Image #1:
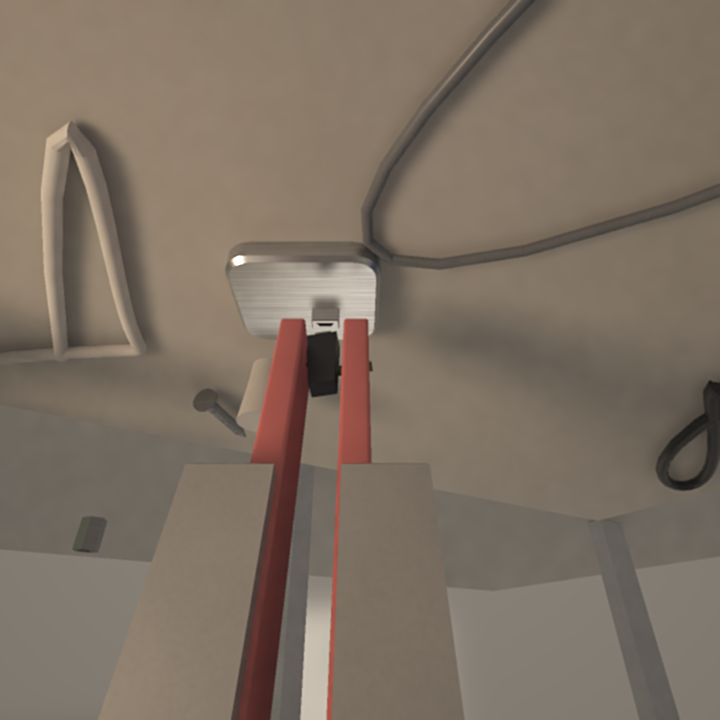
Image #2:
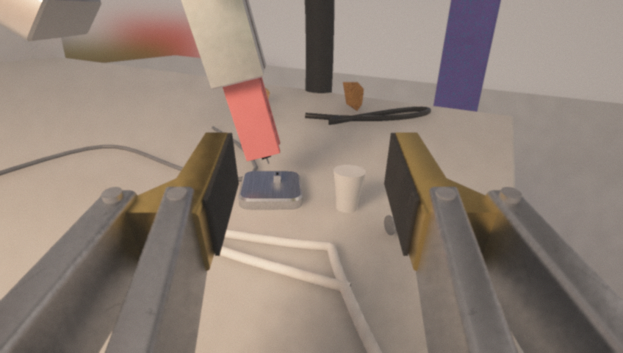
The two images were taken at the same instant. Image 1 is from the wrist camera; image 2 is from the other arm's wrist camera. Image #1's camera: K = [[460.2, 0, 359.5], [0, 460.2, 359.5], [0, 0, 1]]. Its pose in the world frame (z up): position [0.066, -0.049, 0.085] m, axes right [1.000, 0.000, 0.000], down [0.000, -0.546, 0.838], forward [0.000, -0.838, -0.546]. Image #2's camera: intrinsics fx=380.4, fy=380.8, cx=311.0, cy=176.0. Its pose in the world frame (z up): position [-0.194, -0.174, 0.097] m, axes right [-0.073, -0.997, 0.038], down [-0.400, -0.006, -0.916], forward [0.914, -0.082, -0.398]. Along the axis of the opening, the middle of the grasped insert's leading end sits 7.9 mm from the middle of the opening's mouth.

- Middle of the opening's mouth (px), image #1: (325, 324)
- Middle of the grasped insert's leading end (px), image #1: (323, 333)
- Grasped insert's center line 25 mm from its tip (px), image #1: (322, 384)
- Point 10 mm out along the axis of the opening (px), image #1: (324, 349)
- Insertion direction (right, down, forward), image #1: [0.00, -0.84, 0.55]
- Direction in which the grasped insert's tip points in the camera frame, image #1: [-0.06, -0.60, 0.79]
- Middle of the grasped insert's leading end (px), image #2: (268, 163)
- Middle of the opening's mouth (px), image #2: (277, 173)
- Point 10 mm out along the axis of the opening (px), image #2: (277, 160)
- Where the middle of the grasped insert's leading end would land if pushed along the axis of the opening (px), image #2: (268, 173)
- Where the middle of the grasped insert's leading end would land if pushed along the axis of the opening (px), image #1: (324, 313)
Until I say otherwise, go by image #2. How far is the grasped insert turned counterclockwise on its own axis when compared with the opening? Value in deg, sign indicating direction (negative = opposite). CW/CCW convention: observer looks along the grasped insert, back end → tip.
7
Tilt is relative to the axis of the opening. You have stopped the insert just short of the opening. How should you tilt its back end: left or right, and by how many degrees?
Right, 20°
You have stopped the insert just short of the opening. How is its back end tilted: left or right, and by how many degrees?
Left, 20°
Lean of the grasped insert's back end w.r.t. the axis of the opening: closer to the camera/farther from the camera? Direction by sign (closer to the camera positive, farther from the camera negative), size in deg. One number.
-4
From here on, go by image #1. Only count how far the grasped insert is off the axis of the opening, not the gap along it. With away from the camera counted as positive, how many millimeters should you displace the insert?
6.0 mm
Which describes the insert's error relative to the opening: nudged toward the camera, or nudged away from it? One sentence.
It's nudged toward the camera.
